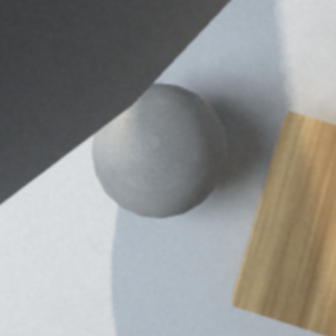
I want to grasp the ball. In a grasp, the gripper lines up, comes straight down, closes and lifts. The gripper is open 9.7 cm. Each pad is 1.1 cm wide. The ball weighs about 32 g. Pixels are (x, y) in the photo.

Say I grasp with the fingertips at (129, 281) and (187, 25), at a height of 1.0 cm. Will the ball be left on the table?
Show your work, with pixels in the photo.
Way in: clear.
The fingers overlap it by 3.6 cm from their tips.
Width at the pads: 4.6 cm
Once gripped, the pads press on it head-on.
Weight: about 32 g
Center of mass: (160, 150), 0.2 cm horizontally from the middle of where it's gripped
The pads can hold that.
Answer: No.
